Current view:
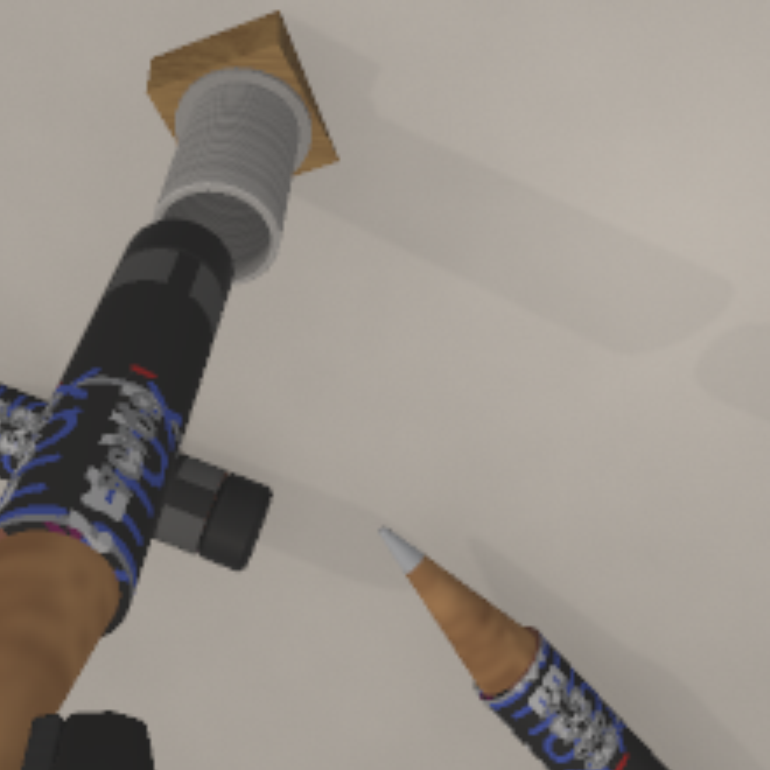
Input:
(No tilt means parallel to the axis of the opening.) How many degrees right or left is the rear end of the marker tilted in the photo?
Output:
3° left.

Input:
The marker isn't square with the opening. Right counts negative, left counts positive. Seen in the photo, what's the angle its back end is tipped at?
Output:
3°

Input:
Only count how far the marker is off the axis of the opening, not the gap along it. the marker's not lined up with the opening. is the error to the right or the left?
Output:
to the left

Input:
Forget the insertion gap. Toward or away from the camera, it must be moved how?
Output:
Toward the camera

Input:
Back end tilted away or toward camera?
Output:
toward

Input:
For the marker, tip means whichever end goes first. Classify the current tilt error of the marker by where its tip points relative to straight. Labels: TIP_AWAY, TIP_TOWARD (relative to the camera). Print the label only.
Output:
TIP_AWAY

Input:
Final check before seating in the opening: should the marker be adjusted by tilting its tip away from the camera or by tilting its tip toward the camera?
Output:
It should be adjusted by tilting its tip 8° toward the camera.
